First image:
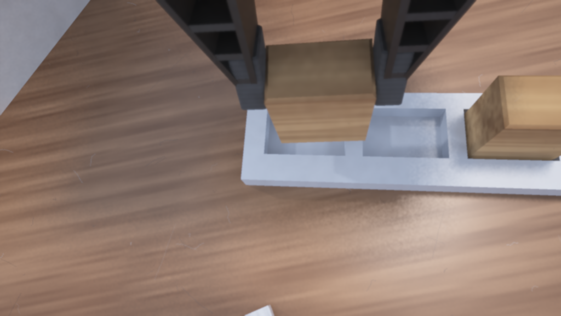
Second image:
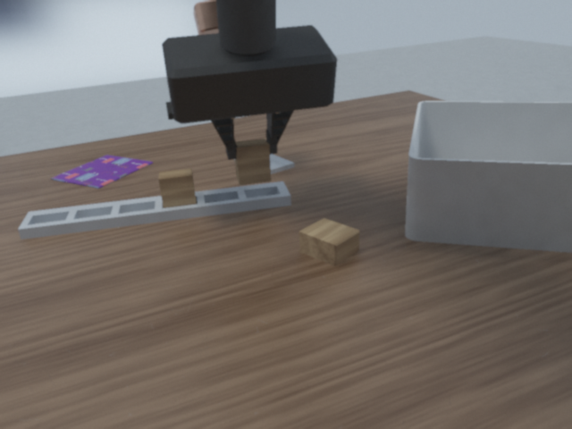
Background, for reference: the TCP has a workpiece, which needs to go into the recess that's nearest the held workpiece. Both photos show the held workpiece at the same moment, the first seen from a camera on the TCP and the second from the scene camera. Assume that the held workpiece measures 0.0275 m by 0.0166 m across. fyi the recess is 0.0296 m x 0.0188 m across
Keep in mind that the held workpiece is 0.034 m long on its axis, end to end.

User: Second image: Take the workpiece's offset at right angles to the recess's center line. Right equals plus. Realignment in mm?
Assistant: 6 mm
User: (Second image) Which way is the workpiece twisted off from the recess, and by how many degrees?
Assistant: Counterclockwise, 3°
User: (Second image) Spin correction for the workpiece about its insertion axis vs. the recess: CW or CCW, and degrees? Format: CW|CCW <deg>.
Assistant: CW 3
